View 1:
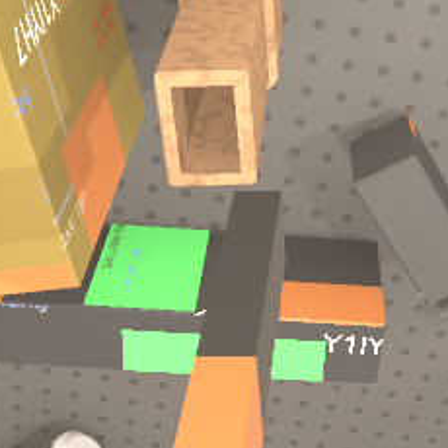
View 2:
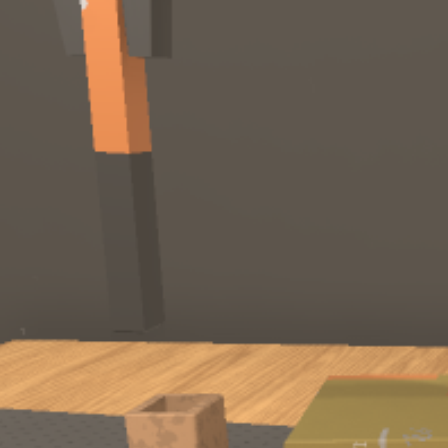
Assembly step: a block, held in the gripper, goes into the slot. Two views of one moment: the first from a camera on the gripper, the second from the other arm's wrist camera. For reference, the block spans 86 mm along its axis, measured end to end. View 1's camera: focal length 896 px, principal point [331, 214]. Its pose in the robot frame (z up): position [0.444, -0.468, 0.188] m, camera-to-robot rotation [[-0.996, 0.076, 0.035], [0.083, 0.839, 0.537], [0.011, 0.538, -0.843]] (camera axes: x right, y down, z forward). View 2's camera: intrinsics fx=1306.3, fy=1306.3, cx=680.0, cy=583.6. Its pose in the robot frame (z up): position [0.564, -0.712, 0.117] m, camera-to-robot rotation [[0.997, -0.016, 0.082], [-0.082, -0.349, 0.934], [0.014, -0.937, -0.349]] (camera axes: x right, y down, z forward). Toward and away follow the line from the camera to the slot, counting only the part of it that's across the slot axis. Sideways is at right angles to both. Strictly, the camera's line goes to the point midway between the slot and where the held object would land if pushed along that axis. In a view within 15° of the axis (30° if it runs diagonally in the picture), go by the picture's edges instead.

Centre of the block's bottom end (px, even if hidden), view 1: [260, 225]
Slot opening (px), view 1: [206, 131]
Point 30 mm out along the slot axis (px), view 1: [185, 224]
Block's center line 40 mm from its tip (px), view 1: [230, 395]
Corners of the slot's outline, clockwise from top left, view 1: [170, 87], [233, 85], [241, 173], [181, 174]
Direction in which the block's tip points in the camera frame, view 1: [0.03, -0.54, 0.84]
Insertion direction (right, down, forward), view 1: [-0.01, -0.54, 0.84]
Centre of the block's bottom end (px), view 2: [139, 328]
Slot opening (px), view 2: [175, 403]
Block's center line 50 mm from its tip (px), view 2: [119, 106]
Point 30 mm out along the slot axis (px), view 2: [159, 274]
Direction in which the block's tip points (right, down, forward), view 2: [-0.06, 0.94, 0.35]
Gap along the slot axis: 16 mm
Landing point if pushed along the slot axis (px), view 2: [147, 394]
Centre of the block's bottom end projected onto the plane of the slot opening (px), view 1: [265, 176]
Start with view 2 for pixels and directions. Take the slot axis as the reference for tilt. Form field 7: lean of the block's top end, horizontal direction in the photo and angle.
Right, 2°
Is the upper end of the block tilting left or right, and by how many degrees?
Right, 2 degrees
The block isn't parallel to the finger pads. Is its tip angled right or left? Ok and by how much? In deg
Left, 2°
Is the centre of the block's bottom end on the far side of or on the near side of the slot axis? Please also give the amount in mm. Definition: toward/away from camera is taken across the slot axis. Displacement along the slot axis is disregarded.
Far side, 12 mm
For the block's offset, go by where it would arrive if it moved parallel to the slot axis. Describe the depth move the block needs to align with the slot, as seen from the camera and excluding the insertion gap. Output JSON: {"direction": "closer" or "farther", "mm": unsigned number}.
{"direction": "closer", "mm": 12}
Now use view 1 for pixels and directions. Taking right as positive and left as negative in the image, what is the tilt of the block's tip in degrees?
2°
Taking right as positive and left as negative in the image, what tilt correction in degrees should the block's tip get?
-2°
